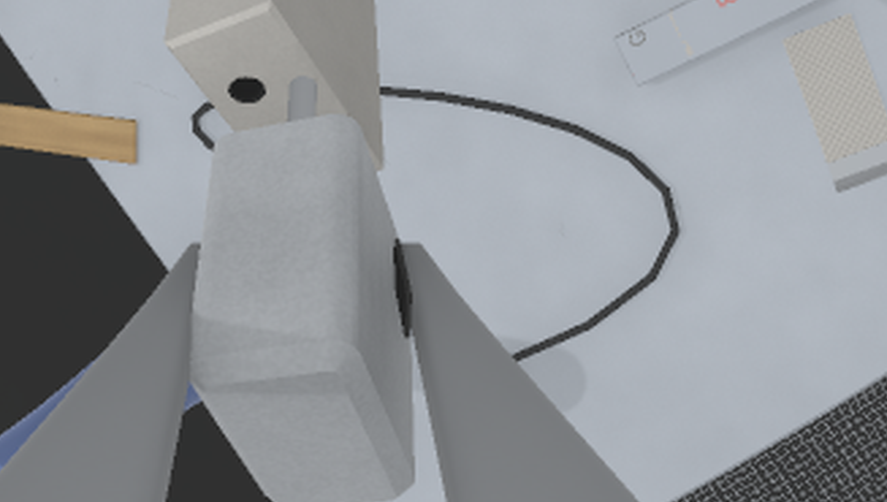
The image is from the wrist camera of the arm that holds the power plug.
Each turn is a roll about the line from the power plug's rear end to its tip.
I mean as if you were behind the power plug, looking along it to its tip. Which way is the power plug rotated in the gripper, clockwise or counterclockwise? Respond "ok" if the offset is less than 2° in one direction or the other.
Counterclockwise

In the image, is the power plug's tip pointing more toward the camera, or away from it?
Away
